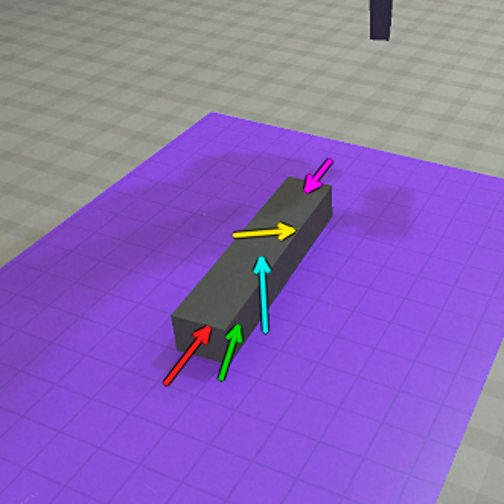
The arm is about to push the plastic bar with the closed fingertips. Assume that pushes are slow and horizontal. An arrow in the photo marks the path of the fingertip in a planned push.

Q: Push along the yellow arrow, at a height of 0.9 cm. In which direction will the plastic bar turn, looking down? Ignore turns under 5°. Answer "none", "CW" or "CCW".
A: CW
